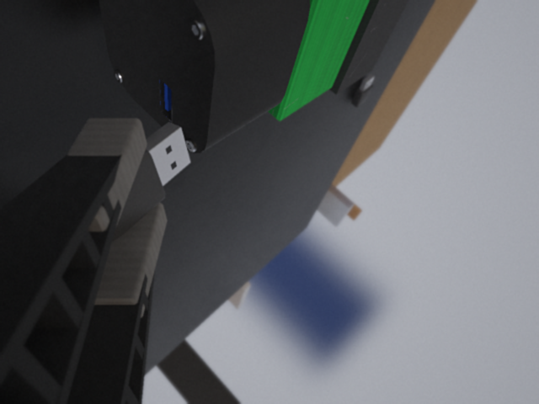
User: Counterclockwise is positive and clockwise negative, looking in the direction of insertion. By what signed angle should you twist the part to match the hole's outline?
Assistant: -18°

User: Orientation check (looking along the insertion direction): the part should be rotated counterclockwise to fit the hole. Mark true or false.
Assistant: False

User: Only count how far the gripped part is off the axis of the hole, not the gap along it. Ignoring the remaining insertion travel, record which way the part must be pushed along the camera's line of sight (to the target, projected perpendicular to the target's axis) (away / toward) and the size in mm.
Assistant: Away, 8.4 mm

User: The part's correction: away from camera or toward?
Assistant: Away from the camera.

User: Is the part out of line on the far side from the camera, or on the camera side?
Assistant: On the camera side, 8.4 mm.

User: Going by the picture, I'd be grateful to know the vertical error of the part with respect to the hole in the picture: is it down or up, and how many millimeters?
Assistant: Down, 11.3 mm

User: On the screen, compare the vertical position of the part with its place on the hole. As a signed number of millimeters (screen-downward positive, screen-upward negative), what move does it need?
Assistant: -11.3 mm

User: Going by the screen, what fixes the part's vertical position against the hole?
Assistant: Bring it higher

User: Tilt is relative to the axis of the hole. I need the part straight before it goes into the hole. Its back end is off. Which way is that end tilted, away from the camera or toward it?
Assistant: Toward the camera.

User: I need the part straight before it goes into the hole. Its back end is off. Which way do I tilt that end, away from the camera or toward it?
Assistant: Away from the camera.

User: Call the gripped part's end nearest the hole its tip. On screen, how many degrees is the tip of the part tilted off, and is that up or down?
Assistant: 7°, up

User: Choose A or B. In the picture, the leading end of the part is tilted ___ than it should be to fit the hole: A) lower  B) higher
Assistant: B

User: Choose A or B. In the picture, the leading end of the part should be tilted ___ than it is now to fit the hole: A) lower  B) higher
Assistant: A
